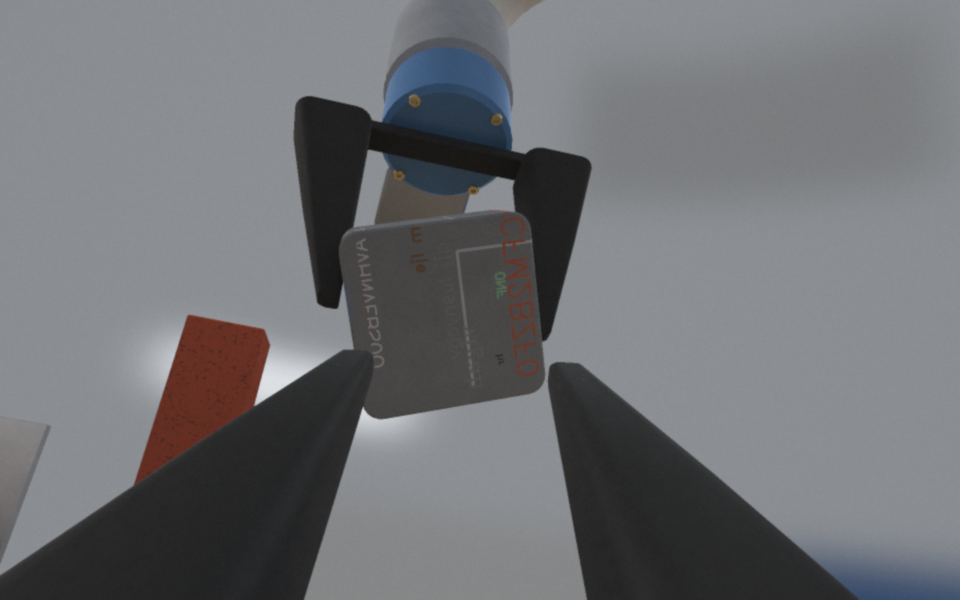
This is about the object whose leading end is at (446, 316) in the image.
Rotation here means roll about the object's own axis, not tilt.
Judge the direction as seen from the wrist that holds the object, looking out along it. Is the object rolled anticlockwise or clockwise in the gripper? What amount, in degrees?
clockwise, 18 degrees

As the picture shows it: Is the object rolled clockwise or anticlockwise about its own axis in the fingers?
anticlockwise

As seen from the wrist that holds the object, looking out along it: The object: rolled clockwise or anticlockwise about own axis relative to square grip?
clockwise
